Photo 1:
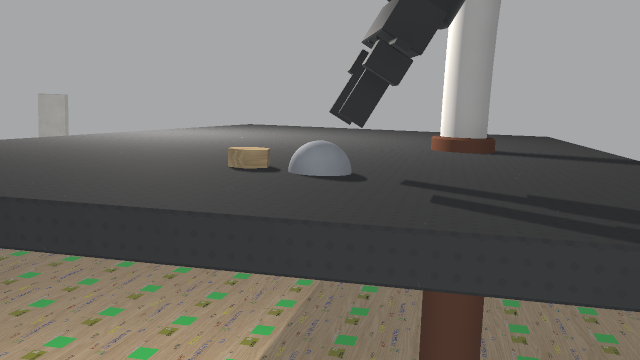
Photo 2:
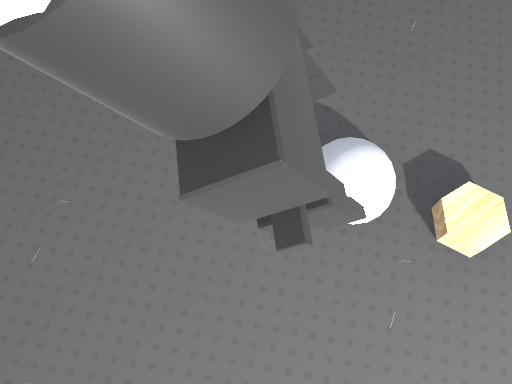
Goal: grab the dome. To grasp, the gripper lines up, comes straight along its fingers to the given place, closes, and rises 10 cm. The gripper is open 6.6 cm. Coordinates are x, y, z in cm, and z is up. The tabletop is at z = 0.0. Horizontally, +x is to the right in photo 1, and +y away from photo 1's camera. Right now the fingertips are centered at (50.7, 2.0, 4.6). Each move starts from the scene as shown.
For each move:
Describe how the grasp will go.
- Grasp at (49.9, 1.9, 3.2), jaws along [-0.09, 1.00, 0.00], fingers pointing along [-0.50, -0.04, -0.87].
The fingers miss it, and close on air.
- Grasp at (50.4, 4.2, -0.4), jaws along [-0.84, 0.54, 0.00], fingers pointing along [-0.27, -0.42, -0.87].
A finger hits the table on the way in.
